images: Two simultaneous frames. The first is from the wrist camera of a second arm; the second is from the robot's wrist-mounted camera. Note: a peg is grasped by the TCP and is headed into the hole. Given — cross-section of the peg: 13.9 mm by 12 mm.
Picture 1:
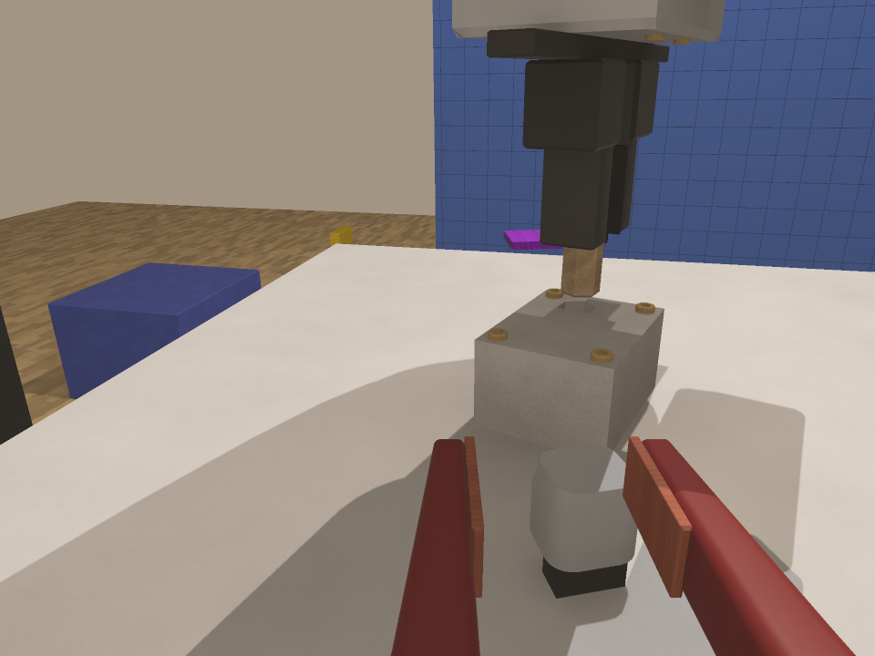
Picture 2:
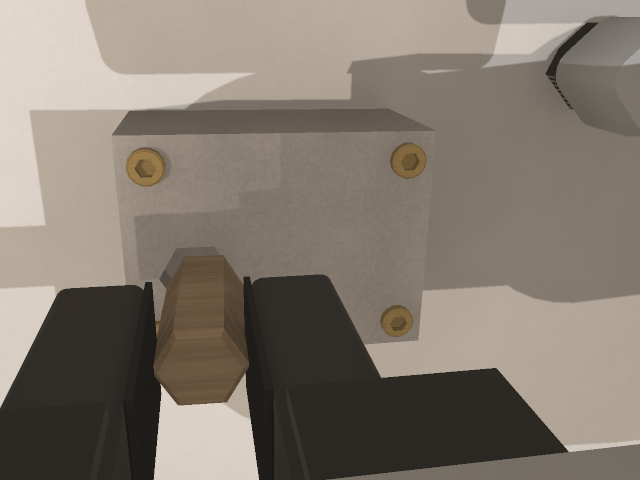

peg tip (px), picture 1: [579, 293]
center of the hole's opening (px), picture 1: [577, 306]
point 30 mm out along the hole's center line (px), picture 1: [583, 225]
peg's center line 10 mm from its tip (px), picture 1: [582, 266]
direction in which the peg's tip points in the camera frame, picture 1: [-0.01, 0.94, 0.33]
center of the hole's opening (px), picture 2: [196, 277]
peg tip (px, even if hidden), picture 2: [205, 284]
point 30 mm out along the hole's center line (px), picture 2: [197, 356]
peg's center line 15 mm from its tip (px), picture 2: [203, 321]
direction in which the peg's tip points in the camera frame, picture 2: [-0.14, -0.35, 0.93]
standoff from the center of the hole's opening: 5.8 mm
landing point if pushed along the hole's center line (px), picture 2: [204, 272]
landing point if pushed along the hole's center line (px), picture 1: [578, 308]
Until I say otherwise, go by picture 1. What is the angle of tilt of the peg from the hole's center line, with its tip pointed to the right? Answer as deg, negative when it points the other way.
-1
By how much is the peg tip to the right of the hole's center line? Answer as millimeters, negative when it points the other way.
+0.4
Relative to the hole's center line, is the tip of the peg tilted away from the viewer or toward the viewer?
toward
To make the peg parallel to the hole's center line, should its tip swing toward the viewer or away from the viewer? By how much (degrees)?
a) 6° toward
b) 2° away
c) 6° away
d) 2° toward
b
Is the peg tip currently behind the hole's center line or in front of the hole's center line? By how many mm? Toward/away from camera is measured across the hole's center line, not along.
1.8 mm in front
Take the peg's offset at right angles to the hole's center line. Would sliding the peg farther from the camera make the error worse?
No
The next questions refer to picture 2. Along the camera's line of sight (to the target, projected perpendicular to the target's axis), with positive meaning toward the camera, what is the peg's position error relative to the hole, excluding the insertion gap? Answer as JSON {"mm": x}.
{"mm": 1.0}
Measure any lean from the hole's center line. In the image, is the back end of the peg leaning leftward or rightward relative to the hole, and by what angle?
Leftward, 2°
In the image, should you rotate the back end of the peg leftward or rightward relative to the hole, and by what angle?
Rightward, 2°
